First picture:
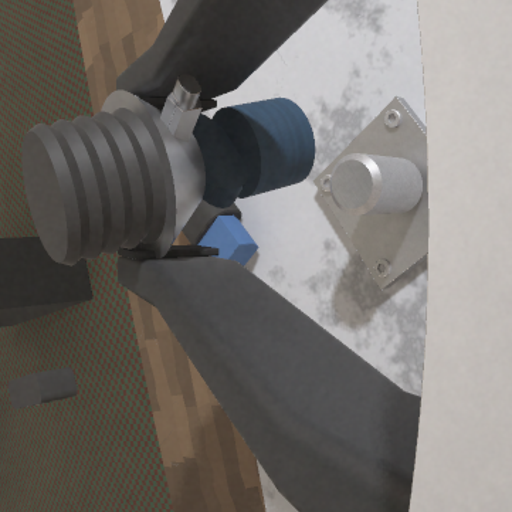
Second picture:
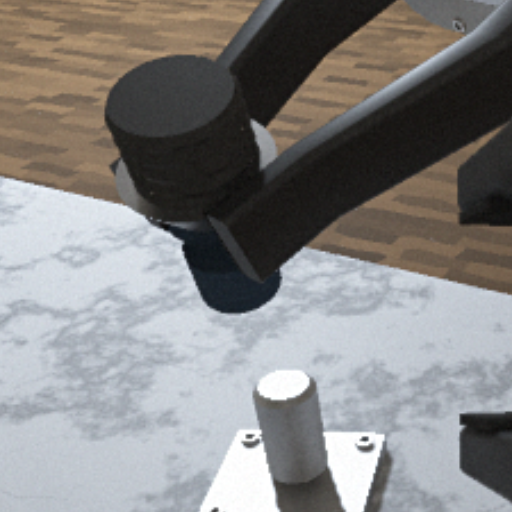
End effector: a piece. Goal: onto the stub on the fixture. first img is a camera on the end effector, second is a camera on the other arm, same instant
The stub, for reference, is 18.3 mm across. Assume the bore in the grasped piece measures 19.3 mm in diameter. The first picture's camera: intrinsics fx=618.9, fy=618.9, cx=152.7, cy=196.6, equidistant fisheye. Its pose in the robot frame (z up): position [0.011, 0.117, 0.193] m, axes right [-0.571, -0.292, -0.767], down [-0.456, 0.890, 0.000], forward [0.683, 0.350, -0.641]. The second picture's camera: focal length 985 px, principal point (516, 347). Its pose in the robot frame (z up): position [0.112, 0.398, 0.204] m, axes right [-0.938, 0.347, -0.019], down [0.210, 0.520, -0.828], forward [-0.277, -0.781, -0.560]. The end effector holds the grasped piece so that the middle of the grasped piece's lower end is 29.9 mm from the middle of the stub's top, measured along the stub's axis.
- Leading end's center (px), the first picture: (286, 140)
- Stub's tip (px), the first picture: (351, 184)
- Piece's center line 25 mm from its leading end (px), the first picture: (204, 159)
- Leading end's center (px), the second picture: (241, 283)
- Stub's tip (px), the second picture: (283, 384)
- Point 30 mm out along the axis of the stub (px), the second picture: (266, 294)
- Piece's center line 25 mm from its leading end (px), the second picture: (217, 219)
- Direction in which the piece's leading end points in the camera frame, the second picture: [0.02, 0.60, 0.80]
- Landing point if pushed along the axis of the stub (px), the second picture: (259, 371)
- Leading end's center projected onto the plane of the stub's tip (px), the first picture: (348, 147)
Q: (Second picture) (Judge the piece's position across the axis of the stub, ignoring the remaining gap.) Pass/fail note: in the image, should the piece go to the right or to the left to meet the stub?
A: To the right
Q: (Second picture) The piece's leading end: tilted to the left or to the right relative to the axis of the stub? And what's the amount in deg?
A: 6° right
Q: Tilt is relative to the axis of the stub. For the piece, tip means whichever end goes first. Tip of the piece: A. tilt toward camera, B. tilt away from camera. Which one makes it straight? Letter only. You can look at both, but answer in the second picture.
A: A
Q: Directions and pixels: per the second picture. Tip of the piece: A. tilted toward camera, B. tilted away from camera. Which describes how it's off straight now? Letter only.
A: B
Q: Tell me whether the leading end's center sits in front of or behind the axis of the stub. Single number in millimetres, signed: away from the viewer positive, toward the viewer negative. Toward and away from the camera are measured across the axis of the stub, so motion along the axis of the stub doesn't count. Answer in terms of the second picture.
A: +8.8
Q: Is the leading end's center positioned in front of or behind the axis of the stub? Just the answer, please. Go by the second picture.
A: Behind
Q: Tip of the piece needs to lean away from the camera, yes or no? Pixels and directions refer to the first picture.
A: Yes
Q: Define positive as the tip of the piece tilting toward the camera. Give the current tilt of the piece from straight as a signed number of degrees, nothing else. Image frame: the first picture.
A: 13
